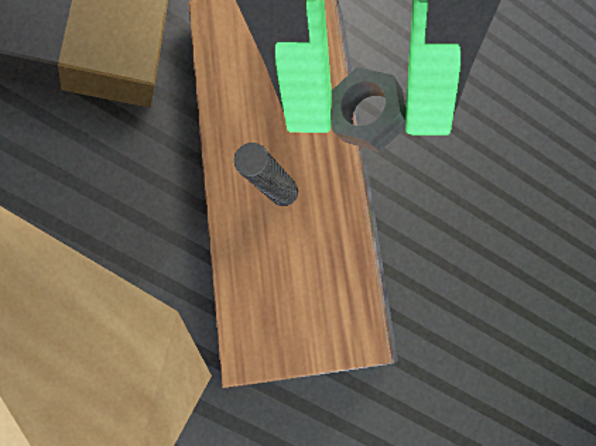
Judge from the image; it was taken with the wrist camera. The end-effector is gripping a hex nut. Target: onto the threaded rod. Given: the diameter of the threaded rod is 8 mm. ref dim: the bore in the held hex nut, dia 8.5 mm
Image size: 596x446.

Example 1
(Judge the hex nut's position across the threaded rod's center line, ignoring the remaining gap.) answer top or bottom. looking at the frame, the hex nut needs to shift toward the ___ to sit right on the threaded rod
bottom
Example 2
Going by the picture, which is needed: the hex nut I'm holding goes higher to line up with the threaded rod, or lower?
lower
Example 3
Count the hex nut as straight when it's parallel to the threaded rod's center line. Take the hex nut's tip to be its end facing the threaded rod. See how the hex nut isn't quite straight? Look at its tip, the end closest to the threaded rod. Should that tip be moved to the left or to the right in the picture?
Left
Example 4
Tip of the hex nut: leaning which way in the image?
Right
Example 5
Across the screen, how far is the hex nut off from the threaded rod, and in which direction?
28.1 mm to the right
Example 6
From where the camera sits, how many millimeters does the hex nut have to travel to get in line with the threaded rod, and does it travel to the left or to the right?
28.1 mm, to the left
